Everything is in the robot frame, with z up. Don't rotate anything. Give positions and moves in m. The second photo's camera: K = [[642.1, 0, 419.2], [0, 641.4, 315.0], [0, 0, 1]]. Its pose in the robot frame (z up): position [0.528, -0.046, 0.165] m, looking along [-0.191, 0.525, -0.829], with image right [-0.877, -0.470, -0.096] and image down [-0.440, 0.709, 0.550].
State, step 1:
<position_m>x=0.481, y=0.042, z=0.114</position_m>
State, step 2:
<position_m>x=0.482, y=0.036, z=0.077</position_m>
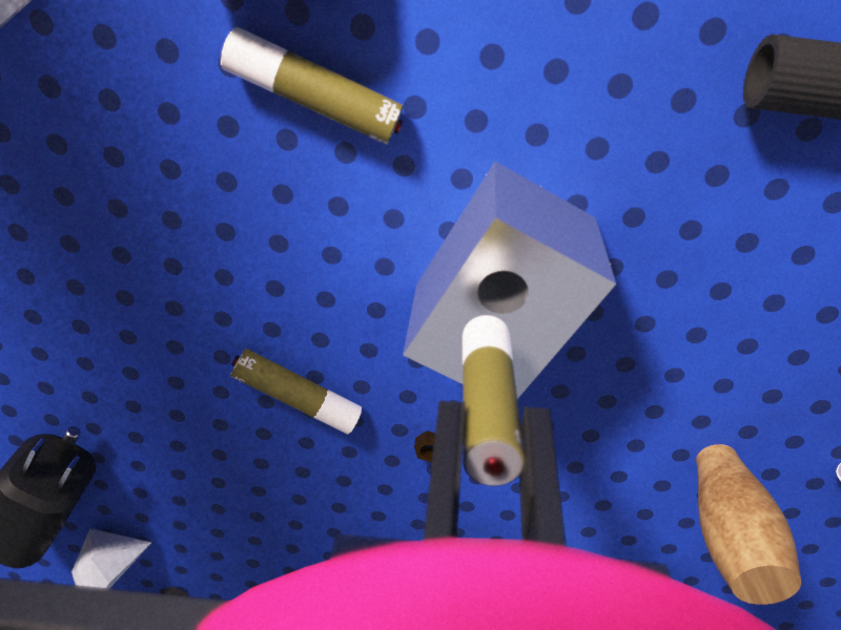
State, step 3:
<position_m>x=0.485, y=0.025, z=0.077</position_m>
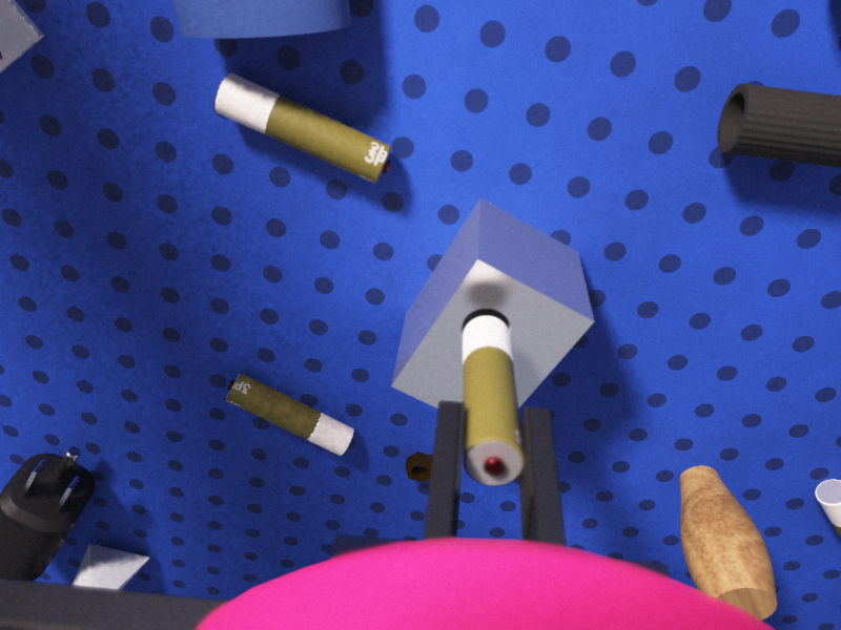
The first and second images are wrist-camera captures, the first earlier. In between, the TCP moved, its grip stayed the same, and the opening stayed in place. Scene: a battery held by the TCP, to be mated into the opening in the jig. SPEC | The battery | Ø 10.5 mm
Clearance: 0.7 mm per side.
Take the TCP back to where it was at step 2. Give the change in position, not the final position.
x=-0.003, y=0.011, z=0.000
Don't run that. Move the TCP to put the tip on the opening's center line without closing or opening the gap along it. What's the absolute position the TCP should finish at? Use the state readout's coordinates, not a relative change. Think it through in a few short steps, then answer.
Now at x=0.485, y=0.025, z=0.077
Move by x=-0.002, y=0.004, z=0.000
x: 0.485 - 0.002 = 0.483
y: 0.025 + 0.004 = 0.029
z: 0.077 + 0.000 = 0.077
Final answer: x=0.483, y=0.029, z=0.077
